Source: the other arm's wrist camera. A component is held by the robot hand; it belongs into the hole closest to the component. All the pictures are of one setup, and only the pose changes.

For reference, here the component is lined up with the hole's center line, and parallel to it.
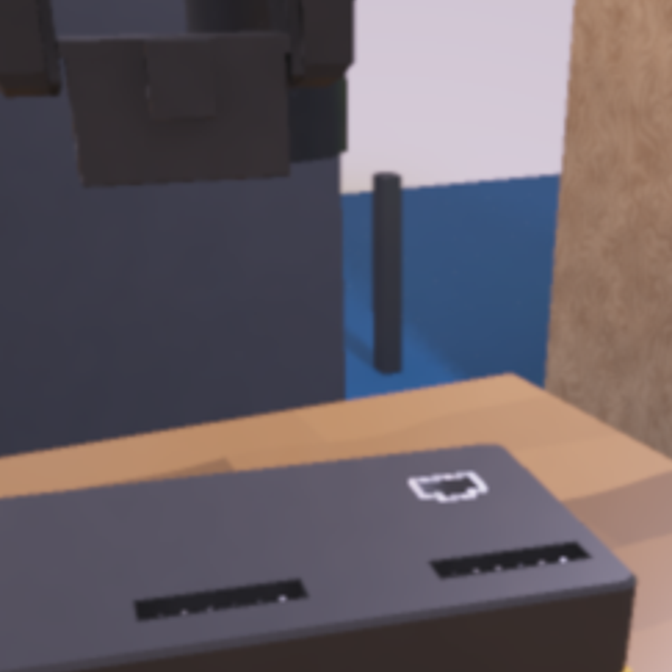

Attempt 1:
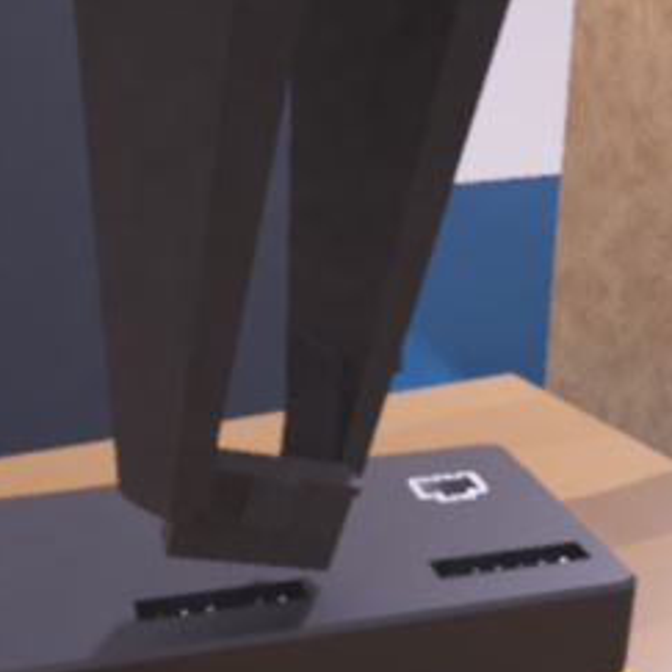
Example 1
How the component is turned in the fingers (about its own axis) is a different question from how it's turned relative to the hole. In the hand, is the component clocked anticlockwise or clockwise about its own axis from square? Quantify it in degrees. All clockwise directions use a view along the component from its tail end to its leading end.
29 degrees clockwise
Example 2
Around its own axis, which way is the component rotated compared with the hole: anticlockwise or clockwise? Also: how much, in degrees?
2 degrees anticlockwise
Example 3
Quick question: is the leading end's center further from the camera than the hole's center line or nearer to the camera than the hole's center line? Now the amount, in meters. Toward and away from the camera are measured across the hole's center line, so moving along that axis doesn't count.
0.004 m further
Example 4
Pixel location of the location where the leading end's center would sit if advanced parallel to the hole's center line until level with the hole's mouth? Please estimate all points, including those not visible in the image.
[247, 587]

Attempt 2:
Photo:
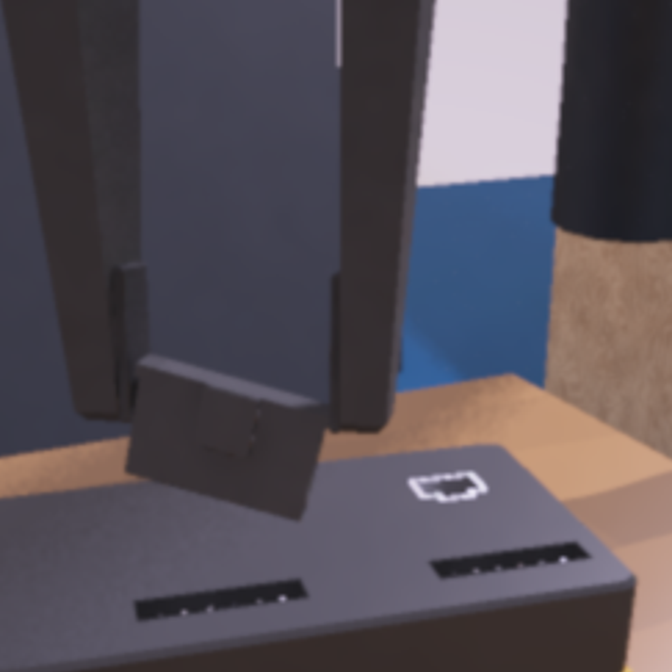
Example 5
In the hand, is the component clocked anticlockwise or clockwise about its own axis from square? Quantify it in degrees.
1 degree anticlockwise
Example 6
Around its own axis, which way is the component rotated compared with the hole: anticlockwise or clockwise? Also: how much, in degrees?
22 degrees clockwise
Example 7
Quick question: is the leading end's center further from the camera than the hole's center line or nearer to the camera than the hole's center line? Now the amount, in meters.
0.002 m nearer
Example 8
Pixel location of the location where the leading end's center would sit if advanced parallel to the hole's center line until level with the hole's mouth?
[226, 606]

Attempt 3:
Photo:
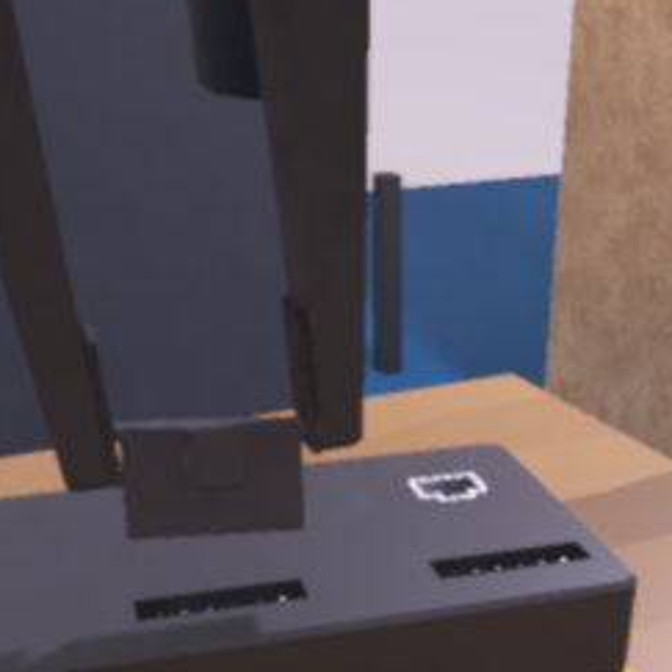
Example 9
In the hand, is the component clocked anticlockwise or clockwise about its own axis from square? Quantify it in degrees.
0 degrees
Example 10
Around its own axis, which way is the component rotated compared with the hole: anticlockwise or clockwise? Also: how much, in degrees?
2 degrees clockwise
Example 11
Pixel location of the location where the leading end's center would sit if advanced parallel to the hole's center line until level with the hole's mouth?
[221, 599]
